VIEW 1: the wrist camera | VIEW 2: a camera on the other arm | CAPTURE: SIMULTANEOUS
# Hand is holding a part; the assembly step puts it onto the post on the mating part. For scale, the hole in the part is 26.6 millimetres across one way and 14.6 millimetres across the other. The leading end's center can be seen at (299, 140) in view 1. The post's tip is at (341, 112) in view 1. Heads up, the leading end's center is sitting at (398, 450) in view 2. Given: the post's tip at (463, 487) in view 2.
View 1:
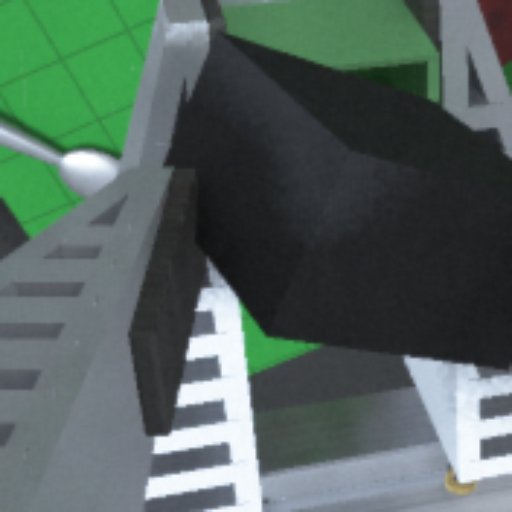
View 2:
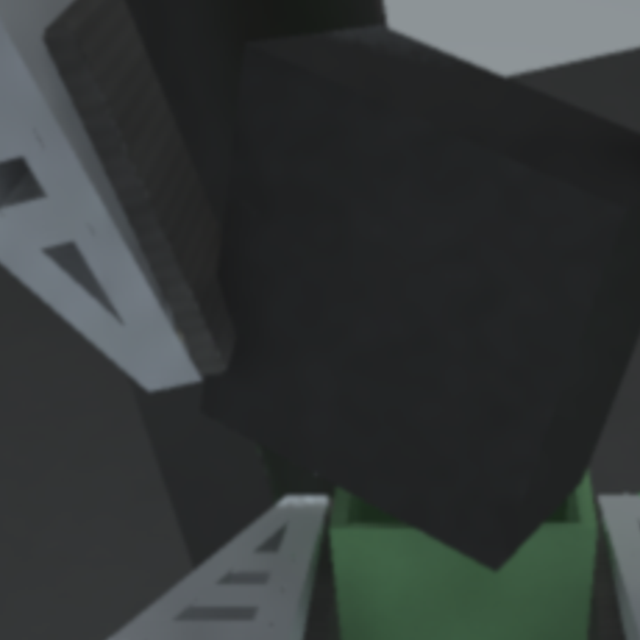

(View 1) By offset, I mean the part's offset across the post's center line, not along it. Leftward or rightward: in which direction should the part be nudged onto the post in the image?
Rightward
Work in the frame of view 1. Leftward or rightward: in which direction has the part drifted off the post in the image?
Leftward
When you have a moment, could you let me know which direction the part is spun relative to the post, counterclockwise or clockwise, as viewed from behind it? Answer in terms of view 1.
Clockwise
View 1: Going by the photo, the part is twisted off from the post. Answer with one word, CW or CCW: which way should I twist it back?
CCW
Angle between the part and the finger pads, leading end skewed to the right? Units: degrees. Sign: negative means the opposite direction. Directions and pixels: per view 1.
-28
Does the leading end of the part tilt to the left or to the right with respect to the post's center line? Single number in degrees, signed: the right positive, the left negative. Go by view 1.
-14
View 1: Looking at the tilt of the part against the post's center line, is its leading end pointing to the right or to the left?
left
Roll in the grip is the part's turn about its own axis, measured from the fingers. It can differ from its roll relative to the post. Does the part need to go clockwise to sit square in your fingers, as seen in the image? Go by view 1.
No
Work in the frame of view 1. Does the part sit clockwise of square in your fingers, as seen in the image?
Yes
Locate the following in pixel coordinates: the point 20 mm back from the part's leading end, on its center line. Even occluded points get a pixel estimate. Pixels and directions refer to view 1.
(379, 216)
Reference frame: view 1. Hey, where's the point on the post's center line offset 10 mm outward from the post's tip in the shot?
(359, 151)
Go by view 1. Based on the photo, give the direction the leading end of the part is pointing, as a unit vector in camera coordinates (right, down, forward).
[-0.48, -0.46, 0.75]
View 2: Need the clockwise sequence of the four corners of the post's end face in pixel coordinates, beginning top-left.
(341, 451), (584, 450), (597, 527), (329, 529)
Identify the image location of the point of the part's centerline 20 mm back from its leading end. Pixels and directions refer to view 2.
(449, 252)
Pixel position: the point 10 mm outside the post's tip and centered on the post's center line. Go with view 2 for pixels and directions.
(462, 398)
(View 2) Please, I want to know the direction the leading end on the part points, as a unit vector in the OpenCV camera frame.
[-0.25, 0.76, 0.59]
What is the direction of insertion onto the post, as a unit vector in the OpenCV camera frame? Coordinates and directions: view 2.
[0.00, 0.77, 0.64]
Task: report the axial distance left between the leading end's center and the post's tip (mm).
4.7
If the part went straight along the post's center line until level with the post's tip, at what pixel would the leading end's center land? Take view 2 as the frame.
(400, 491)
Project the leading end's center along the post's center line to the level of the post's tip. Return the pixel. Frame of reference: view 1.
(292, 122)
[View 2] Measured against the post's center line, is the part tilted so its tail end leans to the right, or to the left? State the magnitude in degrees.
15° right
